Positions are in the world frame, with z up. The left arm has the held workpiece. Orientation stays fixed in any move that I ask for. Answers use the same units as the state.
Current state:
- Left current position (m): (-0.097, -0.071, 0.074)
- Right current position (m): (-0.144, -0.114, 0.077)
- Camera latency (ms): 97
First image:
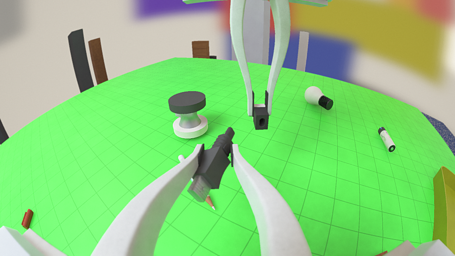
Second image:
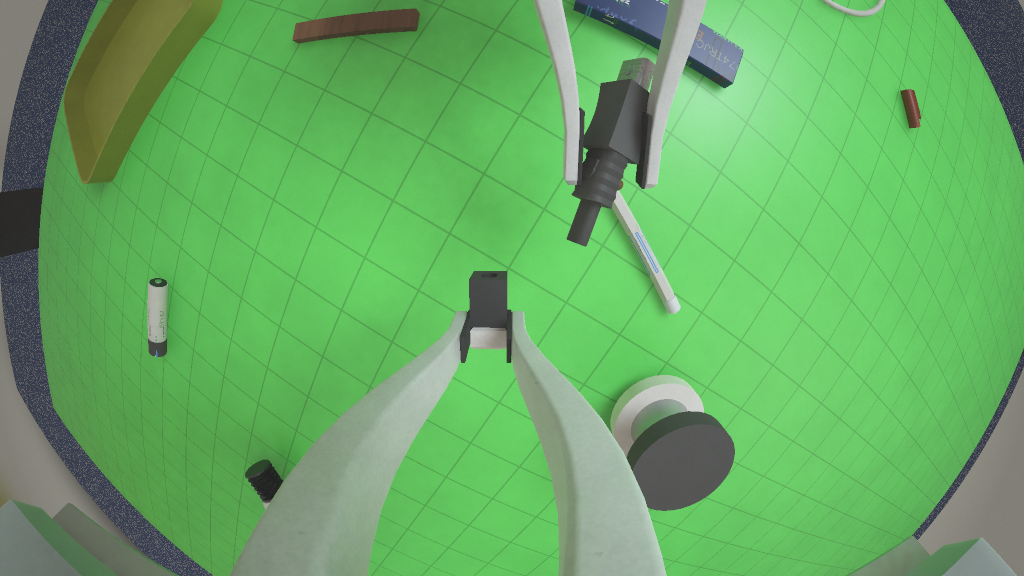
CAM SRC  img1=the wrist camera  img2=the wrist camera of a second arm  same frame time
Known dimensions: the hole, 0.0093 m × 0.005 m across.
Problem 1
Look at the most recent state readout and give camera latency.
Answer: 97 ms

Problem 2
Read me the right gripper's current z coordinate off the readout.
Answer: 0.077

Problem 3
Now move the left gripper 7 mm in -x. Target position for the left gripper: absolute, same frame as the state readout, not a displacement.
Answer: (-0.104, -0.071, 0.074)
